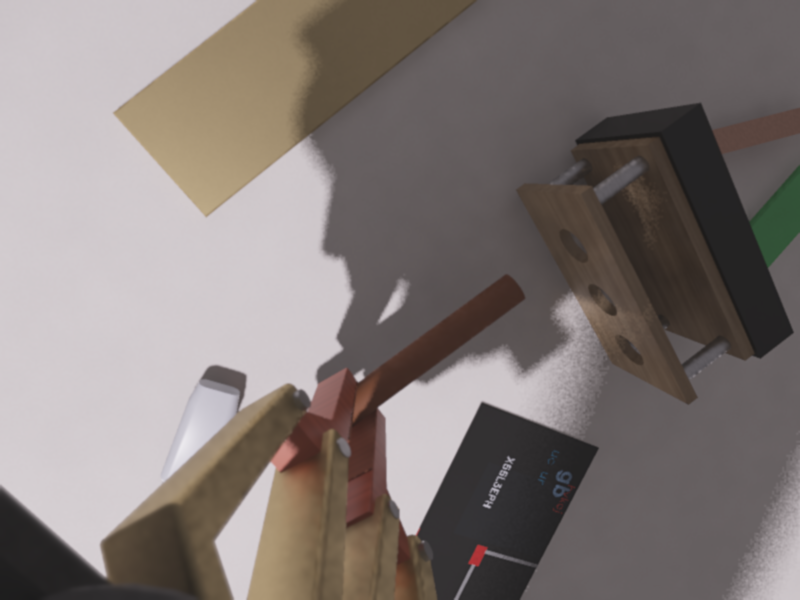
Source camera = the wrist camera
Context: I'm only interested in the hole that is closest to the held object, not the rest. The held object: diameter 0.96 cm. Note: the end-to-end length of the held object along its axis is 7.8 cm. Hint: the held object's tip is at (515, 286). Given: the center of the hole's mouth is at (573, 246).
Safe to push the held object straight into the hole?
Yes. It's lined up and straight, so push it straight in.
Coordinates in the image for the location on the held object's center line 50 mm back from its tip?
(380, 386)
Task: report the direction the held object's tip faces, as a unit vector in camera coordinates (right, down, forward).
[0.81, -0.58, 0.07]
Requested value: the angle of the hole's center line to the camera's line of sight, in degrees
69 degrees
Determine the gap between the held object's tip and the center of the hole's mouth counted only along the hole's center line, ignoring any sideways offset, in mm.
21.6 mm
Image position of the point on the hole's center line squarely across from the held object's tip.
(516, 287)
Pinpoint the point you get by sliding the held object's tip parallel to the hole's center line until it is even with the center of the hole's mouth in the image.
(571, 245)
